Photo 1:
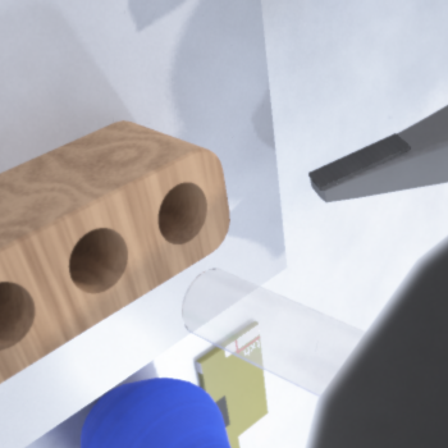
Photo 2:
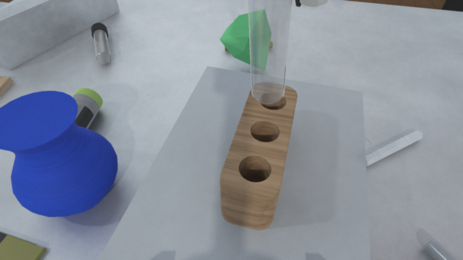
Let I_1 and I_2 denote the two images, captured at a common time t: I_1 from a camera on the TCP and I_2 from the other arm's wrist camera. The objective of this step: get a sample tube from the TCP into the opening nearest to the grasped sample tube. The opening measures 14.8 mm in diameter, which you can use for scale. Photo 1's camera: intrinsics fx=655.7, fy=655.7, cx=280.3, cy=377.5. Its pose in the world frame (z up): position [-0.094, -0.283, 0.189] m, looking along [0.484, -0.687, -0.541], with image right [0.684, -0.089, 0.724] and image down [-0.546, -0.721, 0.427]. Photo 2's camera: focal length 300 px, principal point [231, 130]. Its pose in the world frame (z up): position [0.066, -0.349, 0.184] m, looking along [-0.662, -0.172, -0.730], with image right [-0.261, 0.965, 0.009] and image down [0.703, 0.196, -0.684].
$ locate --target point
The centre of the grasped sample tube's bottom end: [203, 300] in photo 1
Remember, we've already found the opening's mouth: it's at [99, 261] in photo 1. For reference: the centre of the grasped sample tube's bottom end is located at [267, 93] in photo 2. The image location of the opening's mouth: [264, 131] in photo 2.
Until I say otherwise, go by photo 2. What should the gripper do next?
Tilt the sample tube's tail end 4° right and 7° to the far side, pivoting on its leading end. Move the sample tube 1 mm right and 5 mm to the far side. Then push it straight in.
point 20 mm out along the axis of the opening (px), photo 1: [157, 294]
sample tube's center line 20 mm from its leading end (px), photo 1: [285, 338]
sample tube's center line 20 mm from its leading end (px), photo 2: [268, 55]
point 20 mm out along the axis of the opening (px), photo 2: [268, 101]
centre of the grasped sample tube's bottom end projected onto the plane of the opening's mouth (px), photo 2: [262, 137]
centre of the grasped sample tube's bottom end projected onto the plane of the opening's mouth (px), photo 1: [117, 253]

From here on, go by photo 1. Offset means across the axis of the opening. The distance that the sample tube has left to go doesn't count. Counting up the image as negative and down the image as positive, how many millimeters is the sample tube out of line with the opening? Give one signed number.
-4 mm

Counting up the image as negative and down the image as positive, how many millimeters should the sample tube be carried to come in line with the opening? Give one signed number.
+4 mm

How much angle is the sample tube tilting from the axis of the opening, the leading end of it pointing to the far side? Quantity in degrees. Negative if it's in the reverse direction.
-7

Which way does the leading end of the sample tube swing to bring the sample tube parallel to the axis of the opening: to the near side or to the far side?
far side
